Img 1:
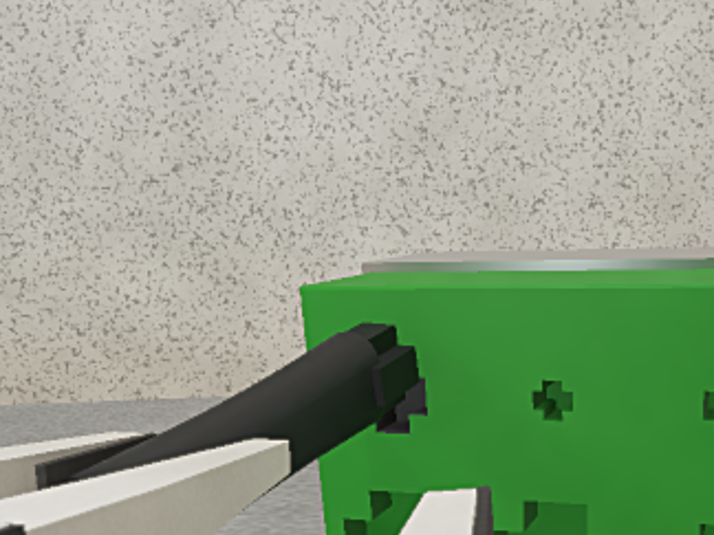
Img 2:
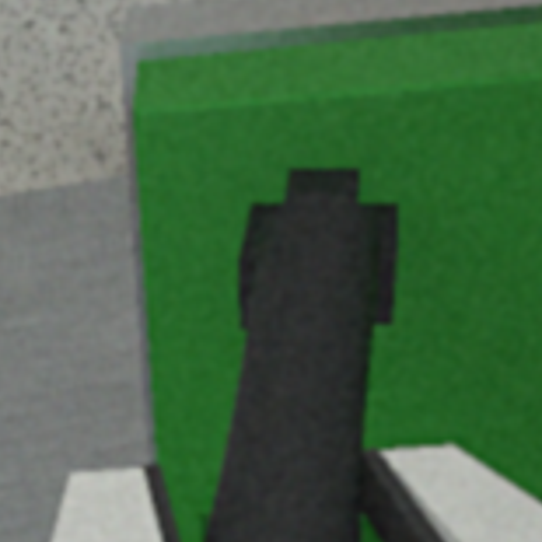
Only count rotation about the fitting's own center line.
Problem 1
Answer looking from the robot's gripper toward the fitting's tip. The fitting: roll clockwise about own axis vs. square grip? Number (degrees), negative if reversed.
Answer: -2
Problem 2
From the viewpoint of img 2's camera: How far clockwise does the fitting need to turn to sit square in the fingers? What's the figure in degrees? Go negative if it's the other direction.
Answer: 2
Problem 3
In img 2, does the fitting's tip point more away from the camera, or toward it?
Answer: away
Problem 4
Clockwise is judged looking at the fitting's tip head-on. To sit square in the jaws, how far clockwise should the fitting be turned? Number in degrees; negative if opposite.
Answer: -2
